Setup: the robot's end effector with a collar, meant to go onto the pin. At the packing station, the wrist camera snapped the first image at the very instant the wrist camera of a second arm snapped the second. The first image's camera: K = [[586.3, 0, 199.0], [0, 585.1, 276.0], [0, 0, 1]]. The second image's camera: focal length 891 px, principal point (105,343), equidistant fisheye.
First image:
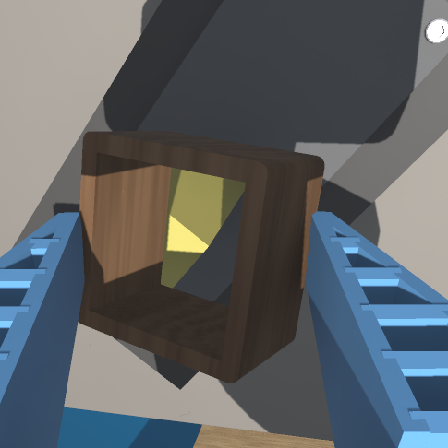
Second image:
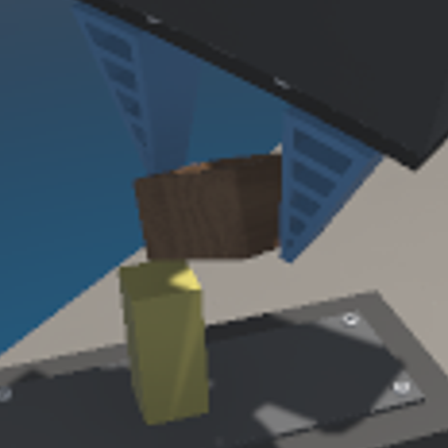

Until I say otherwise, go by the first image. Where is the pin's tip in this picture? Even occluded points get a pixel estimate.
(151,247)

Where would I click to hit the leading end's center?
(226,234)

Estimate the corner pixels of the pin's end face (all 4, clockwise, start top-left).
(139,190), (208,246), (161,300), (96,249)

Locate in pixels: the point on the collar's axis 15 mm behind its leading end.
(181,247)

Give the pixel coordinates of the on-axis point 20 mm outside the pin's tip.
(115,290)

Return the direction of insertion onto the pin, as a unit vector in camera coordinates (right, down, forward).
[0.27, -0.45, 0.85]

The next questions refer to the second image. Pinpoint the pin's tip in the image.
(158,277)

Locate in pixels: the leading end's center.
(237,245)

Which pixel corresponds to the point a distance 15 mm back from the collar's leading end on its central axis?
(227,189)

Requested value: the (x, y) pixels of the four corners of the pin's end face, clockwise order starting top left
(117,267), (182,254), (201,287), (131,301)

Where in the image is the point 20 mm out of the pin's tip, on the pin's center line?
(151,212)

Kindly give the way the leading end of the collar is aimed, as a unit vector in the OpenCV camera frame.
[0.19, 0.95, 0.24]

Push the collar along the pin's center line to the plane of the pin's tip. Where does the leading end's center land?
(238,280)

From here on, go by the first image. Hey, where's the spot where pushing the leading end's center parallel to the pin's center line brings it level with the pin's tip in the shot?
(238,213)

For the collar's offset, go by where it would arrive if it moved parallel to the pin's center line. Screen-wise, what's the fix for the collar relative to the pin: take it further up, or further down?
Take it further down on the screen.

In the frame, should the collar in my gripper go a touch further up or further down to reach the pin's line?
down

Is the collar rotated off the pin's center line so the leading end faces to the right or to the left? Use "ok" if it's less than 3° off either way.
right

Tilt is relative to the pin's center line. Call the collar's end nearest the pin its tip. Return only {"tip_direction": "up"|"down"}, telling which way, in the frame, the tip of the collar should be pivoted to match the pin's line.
{"tip_direction": "up"}

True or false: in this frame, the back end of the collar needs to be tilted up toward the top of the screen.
False

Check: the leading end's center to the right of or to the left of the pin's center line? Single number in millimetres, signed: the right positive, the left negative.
+19.5

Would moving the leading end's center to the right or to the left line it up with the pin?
left

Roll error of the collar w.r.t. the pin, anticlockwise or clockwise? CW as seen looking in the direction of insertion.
anticlockwise

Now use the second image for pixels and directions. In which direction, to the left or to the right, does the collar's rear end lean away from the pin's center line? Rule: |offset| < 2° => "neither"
left

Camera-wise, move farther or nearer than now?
Farther
